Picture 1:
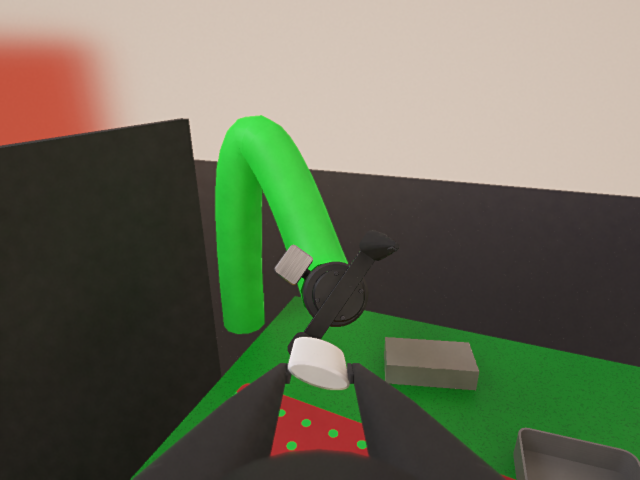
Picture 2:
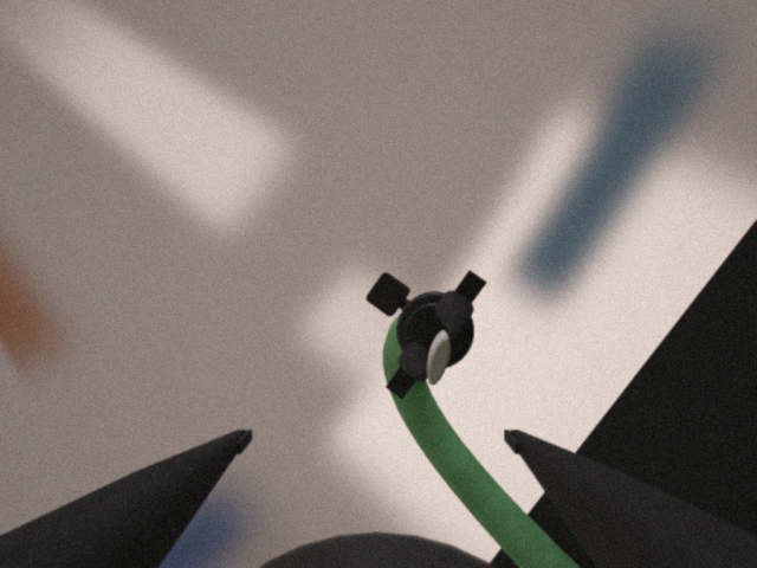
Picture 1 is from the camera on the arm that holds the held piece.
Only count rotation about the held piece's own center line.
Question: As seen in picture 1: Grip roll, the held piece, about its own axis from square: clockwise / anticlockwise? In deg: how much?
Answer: Clockwise, 18°
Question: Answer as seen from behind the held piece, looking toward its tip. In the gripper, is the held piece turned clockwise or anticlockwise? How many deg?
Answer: Clockwise, 18°
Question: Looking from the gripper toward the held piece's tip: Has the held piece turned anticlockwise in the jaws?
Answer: No
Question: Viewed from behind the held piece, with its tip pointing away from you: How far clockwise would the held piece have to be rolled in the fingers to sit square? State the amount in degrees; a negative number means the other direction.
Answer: -18
